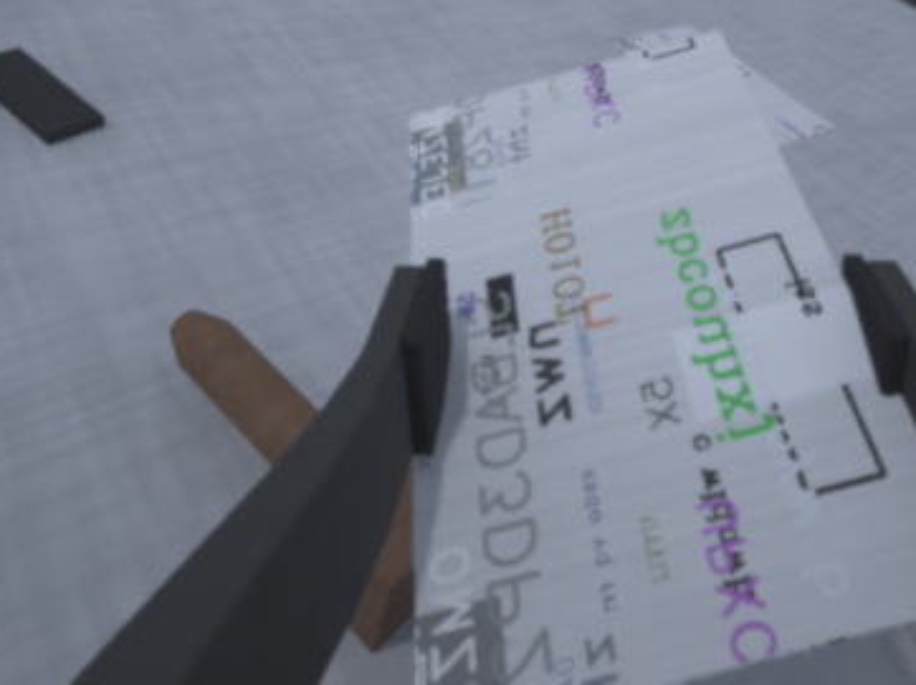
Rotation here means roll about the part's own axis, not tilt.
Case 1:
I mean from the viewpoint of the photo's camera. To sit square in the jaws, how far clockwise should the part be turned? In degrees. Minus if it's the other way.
12
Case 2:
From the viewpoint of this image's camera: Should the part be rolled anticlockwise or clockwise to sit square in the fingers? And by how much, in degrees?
12° clockwise
